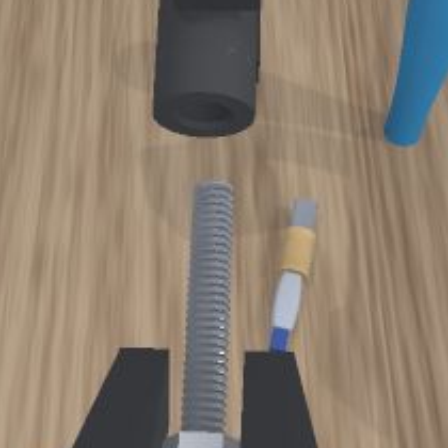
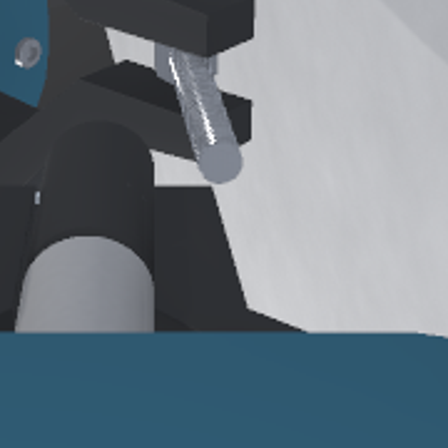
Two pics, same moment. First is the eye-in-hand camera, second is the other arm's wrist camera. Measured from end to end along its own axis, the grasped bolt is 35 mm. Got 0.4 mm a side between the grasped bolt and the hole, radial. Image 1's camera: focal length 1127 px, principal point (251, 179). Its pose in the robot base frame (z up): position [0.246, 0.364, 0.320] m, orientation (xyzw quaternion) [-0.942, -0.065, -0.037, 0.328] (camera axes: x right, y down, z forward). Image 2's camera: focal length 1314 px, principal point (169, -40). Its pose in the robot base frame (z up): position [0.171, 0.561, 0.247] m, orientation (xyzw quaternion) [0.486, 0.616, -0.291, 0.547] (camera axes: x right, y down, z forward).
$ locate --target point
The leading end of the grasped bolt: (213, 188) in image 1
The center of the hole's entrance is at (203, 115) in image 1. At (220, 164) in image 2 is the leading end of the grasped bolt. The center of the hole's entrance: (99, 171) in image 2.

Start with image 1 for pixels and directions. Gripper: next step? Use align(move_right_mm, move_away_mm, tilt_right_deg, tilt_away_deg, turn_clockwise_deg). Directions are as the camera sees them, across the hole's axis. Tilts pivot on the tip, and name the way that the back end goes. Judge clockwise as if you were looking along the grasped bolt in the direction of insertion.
align(-1.4, -12.6, 1, 5, 0)
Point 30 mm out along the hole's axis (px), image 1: (193, 386)
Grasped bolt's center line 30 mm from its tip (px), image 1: (202, 437)
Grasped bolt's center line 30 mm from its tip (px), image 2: (187, 60)
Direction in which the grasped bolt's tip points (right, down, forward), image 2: [0.10, 0.29, -0.95]
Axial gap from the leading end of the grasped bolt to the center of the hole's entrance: 3.4 mm
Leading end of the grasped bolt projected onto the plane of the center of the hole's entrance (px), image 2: (222, 178)
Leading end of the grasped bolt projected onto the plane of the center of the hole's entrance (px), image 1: (214, 162)
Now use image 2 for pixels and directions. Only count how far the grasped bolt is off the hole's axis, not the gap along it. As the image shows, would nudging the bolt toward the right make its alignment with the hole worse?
Yes
